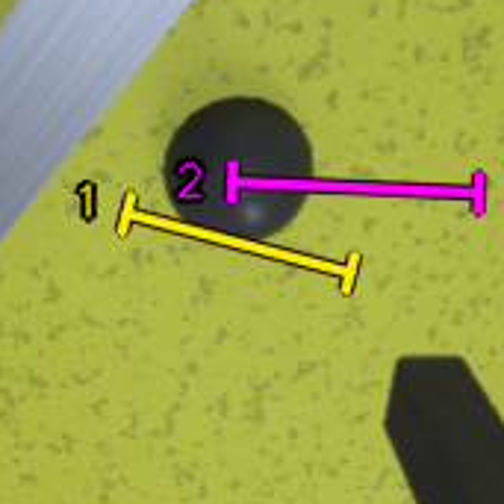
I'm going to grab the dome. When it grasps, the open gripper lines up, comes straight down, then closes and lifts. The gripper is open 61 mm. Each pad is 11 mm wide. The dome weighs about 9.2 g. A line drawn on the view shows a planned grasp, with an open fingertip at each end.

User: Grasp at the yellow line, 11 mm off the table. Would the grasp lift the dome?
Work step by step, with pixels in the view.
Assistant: Open fingertips: [126, 213] and [350, 272]
Way in: clear.
The fingers overlap it by 6 mm from their tips.
They meet a corner or a slope.
That's too steep for friction to hold.
Answer: No
